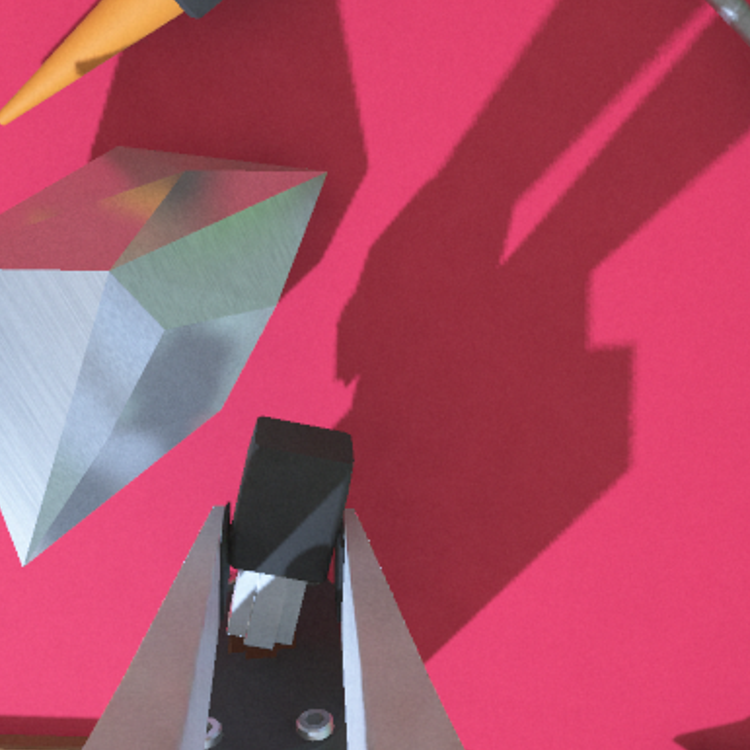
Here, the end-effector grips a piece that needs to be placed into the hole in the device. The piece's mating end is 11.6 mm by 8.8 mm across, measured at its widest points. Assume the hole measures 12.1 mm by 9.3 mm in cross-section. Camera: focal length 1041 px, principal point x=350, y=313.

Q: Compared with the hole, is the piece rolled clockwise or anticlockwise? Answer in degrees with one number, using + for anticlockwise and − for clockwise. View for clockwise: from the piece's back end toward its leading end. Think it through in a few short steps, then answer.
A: Across its leading end, its midline runs from x=227, y=624 to x=291, y=635
Matched to the hole, that would run from x=227, y=624 to x=291, y=635
So it's rolled about 0°
=> 0
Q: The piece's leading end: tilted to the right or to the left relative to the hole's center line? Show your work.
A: Leading end at x=259, y=629
30 mm back along its center line: x=294, y=480
If it were straight, that would be at x=245, y=476
The difference has a component of 48.6 px to the right
At about 5.86 px/mm, that's 48.6 / 5.86 = 8.3 mm
Its back end leans asin(8.3 / 30) = 16° that way, so its leading end points to the left
=> Left
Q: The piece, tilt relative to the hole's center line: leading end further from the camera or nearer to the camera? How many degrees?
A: Further, 2°
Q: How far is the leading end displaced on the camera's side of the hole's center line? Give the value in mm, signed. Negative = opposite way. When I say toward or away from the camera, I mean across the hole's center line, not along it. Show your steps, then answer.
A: Leading end at x=259, y=629, hole at x=262, y=639
Gap along the axis ≈ 2.7 mm
Pushed straight in, it lands at x=260, y=642
Its miss has a component of 3.5 px nearer to the camera
Scale that way ≈ 3.17 px/mm
Offset = 3.5 / 3.17 = 1.1 mm
=> 1.1
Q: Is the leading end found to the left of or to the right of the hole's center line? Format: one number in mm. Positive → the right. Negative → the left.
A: -0.4
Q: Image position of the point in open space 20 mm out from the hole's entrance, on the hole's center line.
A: x=253, y=539
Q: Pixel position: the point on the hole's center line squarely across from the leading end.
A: x=261, y=626
